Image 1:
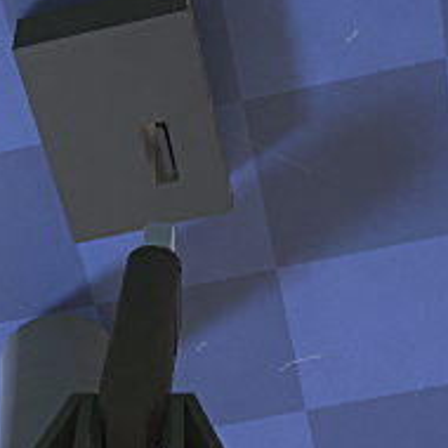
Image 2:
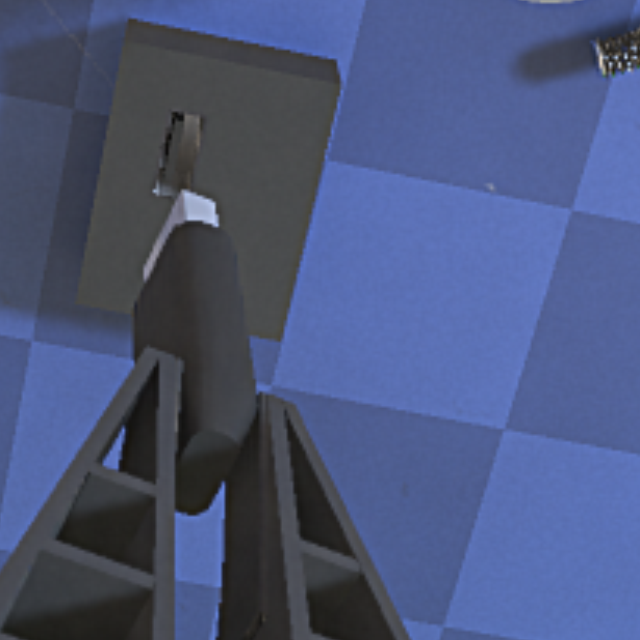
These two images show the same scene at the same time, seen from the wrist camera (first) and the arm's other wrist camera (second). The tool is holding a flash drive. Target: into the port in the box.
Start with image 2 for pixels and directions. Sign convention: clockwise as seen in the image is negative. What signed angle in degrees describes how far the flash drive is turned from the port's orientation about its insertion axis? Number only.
-13

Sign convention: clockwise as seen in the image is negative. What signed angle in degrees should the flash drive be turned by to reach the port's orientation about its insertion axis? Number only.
13

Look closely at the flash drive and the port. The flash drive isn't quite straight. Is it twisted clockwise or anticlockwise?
clockwise

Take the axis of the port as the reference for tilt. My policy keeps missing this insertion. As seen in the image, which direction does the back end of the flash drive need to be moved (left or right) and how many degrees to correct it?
Left, 4 degrees

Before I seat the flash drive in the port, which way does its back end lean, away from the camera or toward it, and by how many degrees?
Away from the camera, by 6 degrees.

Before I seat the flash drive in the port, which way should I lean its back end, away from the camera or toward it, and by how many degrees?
Toward the camera, by 6 degrees.
